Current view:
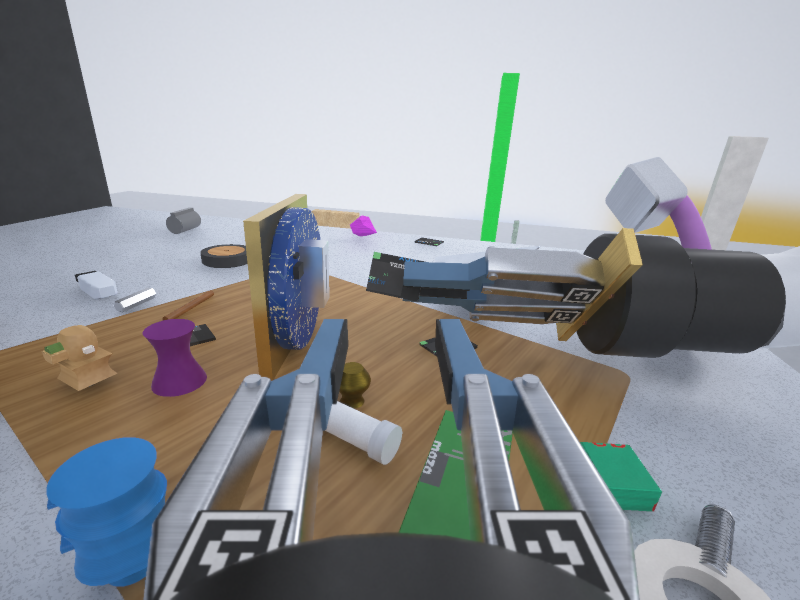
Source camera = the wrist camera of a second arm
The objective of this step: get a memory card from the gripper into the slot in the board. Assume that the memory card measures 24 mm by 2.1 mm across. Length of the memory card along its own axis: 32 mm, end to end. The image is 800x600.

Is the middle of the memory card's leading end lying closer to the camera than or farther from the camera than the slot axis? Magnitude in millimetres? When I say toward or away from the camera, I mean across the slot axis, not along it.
Hard to tell from this view: somewhere between 11 mm closer and 2 mm farther. A closer look or another angle would help.
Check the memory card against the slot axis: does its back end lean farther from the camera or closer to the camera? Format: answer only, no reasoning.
closer
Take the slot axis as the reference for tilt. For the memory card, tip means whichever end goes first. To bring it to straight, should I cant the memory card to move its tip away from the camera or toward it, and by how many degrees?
Tip toward the camera, 8.1°
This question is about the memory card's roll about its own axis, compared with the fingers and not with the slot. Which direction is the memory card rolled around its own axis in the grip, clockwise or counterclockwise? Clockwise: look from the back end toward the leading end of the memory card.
counterclockwise
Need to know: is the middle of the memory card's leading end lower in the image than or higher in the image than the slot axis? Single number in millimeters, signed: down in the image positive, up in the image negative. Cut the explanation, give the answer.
-3
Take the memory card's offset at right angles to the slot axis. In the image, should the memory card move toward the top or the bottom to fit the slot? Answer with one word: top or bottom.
bottom
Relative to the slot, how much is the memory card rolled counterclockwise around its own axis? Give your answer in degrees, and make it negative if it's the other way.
-21.9
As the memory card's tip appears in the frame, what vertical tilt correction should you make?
Tip tilted down
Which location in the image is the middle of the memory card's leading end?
(370, 271)
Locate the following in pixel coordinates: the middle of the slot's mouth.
(326, 274)
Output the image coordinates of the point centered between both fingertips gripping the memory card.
(403, 282)
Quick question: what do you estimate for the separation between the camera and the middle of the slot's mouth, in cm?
24.8 cm
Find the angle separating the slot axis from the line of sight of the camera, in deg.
78.3 degrees
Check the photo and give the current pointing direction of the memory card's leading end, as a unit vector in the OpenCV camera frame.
[-0.96, -0.21, 0.17]
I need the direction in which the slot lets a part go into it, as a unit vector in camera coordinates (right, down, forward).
[-1.00, -0.06, 0.04]
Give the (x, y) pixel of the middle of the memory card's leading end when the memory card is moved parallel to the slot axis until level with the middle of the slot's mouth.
(326, 268)
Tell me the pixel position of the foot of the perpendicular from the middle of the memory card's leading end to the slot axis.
(369, 276)
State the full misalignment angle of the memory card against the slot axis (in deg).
11.3 degrees
